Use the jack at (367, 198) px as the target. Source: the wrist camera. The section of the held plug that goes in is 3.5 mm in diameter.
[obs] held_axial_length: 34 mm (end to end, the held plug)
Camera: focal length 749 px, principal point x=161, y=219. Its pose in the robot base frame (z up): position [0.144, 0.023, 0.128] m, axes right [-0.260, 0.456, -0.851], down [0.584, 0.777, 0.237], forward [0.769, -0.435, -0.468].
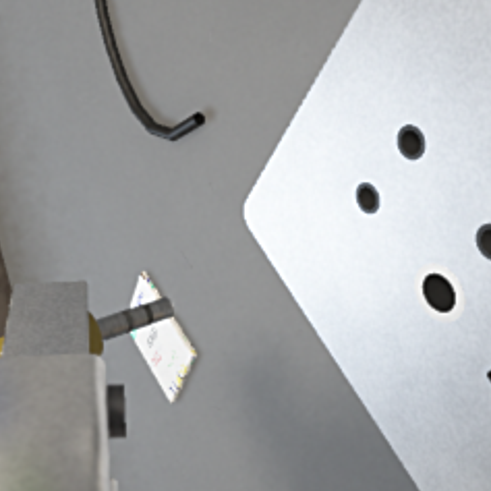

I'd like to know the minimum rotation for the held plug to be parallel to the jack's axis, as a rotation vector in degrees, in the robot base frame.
[0, 0, 0]
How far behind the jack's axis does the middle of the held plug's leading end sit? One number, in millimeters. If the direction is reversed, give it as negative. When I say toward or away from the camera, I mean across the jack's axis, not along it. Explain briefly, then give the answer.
Leading end at x=170, y=306, jack at x=367, y=198
Gap along the axis ≈ 41.9 mm
Pushed straight in, it lands at x=360, y=240
Its miss has a component of 20.3 px away from the viewer
Scale that way ≈ 3.79 px/mm
Offset = 20.3 / 3.79 = 5.4 mm
Answer: 5.4
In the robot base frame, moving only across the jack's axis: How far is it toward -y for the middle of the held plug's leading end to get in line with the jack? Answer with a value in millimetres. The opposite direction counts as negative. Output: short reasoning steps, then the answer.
Move toward the bottom of the picture ≈ -7.0 mm, along [0.41, 0.91, 0.00]
Move away from the viewer ≈ -5.4 mm, along [0.91, -0.41, 0.00]
y: -7.0 × 0.91 + -5.4 × -0.41 = -4.2 mm
Answer: 4.2
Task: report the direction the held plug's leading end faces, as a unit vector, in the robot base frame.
[0.00, 0.00, -1.00]
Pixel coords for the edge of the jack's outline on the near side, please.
x=375, y=195
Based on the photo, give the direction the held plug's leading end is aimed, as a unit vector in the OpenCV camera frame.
[0.85, -0.24, 0.47]
